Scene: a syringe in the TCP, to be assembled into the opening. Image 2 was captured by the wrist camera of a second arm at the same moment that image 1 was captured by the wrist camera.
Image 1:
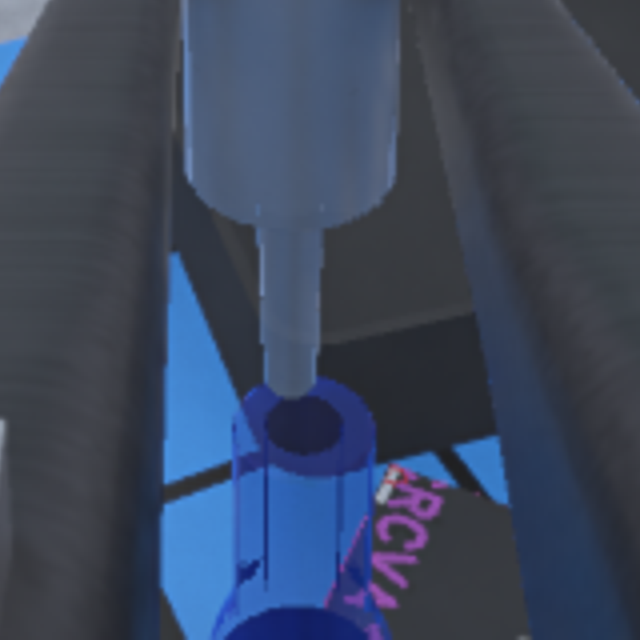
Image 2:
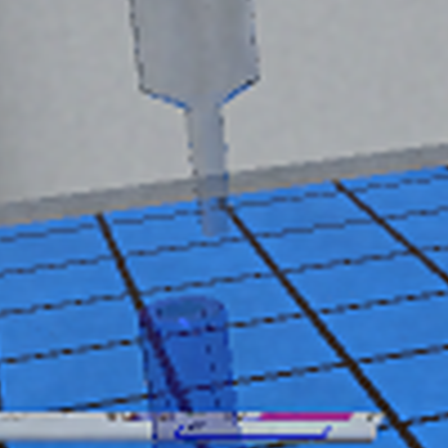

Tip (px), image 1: [290, 378]
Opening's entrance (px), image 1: [304, 424]
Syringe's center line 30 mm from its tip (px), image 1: [290, 53]
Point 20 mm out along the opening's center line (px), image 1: [306, 232]
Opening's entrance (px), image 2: [180, 308]
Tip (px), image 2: [216, 232]
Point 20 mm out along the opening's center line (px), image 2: [164, 170]
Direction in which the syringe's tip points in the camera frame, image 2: [0.08, 0.93, 0.35]
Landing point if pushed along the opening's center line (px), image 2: [225, 311]
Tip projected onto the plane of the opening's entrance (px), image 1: [289, 489]
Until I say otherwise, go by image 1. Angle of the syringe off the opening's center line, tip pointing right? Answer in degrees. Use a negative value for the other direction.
0
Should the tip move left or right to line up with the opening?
Right
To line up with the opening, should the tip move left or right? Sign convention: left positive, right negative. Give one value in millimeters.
-1
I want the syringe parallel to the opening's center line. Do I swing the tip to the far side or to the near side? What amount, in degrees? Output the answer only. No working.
0 deg
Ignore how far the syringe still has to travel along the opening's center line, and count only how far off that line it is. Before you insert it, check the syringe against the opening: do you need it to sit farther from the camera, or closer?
Farther
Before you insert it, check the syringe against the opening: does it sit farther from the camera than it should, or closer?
Closer
